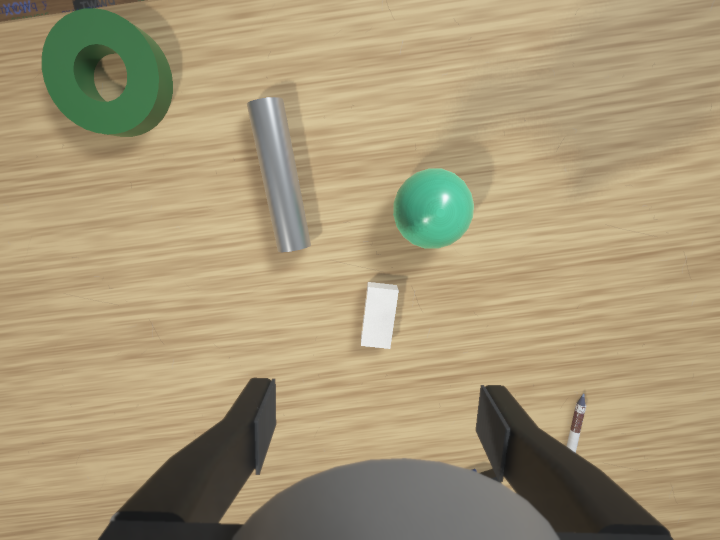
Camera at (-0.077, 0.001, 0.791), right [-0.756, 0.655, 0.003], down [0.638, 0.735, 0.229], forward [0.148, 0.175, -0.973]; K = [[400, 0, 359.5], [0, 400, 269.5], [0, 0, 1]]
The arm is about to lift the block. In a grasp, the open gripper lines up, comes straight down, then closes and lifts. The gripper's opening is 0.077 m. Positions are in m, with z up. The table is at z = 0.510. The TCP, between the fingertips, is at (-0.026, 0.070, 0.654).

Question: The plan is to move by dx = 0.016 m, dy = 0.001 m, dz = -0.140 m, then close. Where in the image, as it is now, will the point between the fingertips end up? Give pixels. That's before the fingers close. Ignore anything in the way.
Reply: (352, 311)

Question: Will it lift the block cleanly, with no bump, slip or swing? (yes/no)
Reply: yes

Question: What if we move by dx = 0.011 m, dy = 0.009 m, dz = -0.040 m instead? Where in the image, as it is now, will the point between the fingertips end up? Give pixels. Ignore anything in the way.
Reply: (368, 384)

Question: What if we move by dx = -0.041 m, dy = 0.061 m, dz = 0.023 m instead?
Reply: (589, 492)

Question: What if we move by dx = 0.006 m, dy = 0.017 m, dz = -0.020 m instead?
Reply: (388, 412)

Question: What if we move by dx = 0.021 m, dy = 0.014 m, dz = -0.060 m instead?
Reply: (359, 382)

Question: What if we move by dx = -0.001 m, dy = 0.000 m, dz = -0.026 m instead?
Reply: (375, 370)

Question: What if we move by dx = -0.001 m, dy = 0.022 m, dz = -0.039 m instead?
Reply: (405, 389)

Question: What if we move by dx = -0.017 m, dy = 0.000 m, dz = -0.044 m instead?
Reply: (400, 332)

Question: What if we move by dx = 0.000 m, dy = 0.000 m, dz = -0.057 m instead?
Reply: (372, 343)
